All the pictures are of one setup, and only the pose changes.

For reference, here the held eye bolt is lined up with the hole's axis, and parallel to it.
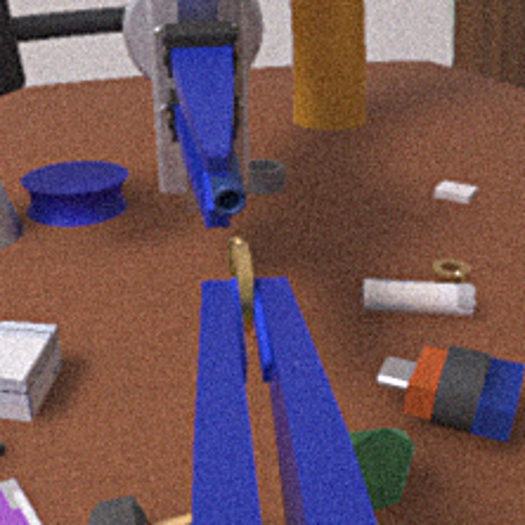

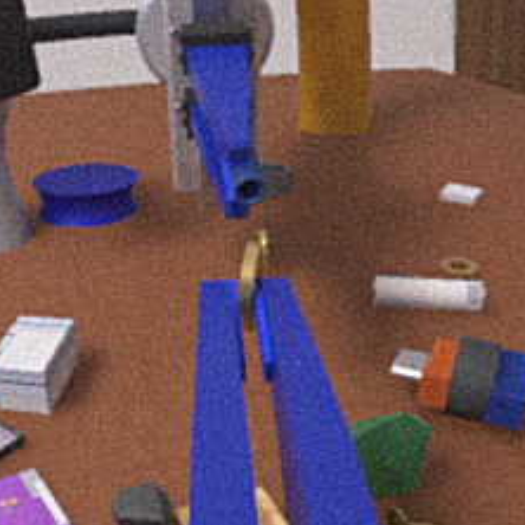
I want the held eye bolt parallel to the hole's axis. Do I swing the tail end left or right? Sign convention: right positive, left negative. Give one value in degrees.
+16
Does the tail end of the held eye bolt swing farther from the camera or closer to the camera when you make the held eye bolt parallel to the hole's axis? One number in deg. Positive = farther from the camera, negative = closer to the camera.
-6
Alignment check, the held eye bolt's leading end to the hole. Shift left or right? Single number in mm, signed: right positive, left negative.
0
